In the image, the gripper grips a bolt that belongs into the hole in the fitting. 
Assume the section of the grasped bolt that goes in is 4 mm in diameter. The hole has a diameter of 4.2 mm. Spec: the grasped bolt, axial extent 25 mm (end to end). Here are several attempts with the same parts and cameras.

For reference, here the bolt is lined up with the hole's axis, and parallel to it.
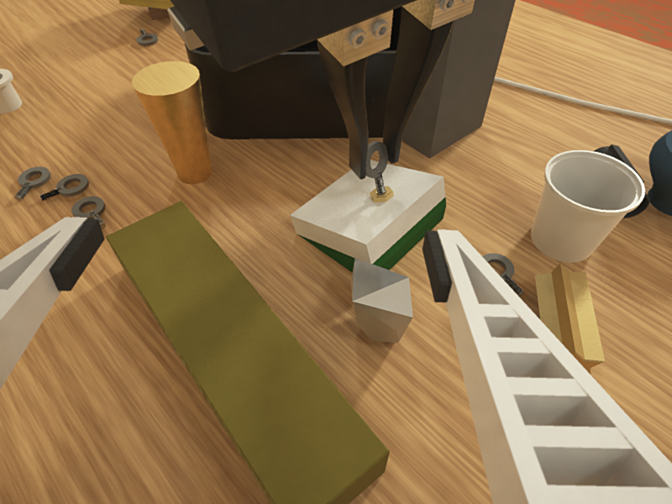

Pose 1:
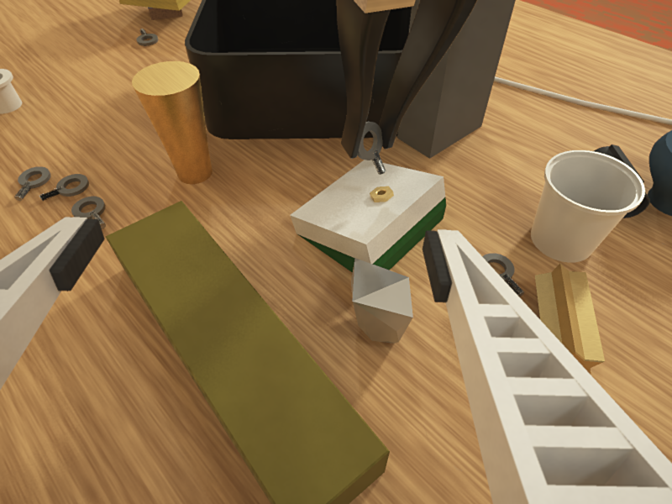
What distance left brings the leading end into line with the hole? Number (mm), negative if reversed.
2.1
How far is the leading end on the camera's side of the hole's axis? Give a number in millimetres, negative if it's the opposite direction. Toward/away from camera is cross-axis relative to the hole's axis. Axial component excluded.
1.4
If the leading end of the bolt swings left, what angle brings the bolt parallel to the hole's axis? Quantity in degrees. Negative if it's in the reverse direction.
11
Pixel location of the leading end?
(381, 172)
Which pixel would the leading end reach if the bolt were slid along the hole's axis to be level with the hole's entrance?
(385, 192)

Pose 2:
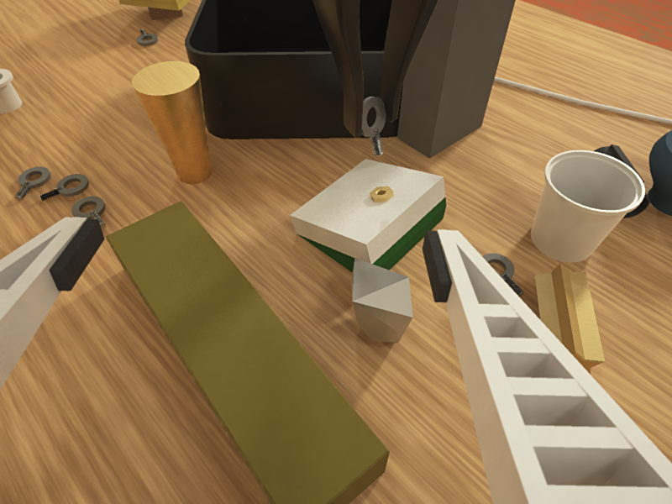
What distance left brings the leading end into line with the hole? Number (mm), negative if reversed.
2.1
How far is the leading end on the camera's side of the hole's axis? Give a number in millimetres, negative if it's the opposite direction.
3.7
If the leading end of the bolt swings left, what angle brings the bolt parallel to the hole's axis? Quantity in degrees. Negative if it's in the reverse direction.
0
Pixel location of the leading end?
(378, 153)
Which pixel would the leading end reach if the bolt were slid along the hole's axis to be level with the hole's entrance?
(386, 195)

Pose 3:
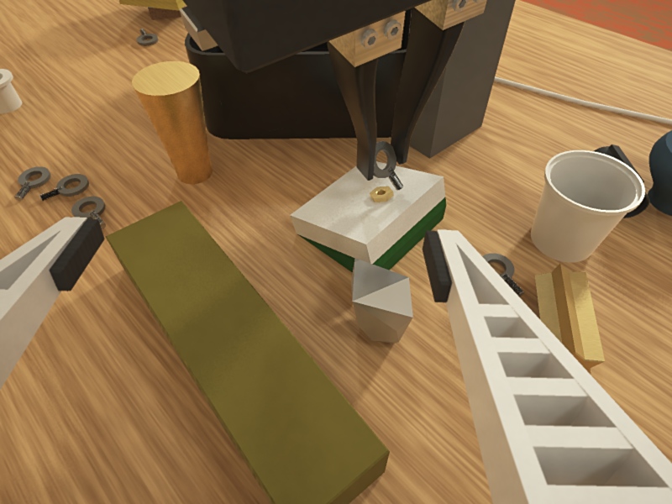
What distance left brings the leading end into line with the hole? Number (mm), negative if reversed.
8.9
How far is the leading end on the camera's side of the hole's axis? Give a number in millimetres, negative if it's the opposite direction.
0.8
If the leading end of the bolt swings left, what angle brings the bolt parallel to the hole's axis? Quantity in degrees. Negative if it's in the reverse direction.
20
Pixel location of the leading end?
(399, 187)
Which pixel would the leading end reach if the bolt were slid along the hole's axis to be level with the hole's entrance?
(400, 189)
